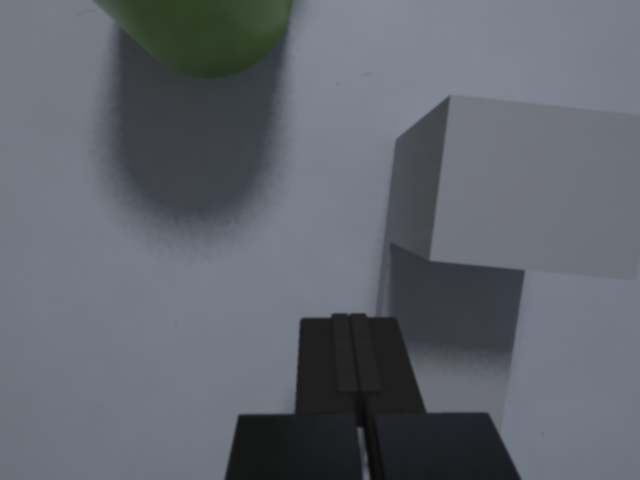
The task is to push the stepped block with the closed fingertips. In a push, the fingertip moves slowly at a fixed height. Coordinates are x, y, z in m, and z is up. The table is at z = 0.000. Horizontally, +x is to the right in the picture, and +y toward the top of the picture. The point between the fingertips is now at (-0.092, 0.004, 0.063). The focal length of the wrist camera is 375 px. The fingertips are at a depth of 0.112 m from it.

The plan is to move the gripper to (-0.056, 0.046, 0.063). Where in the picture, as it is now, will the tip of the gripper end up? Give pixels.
(473, 187)

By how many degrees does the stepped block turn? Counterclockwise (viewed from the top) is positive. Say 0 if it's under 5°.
-21
